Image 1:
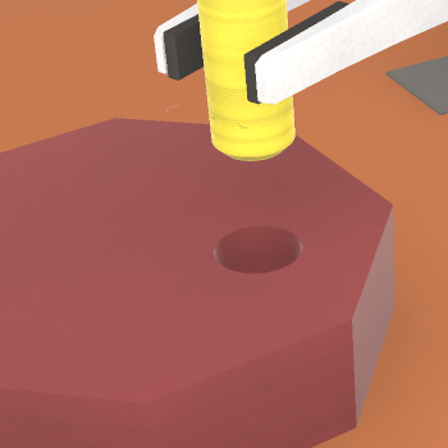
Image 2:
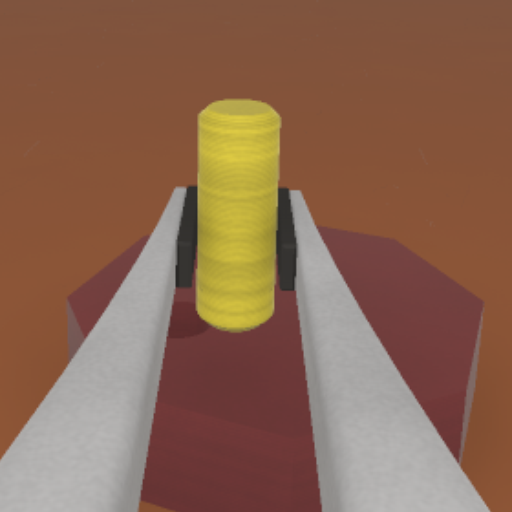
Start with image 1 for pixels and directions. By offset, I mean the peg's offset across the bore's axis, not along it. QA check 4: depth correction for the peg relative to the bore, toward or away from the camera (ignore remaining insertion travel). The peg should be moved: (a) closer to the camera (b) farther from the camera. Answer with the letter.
a
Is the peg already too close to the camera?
No
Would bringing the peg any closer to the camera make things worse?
No
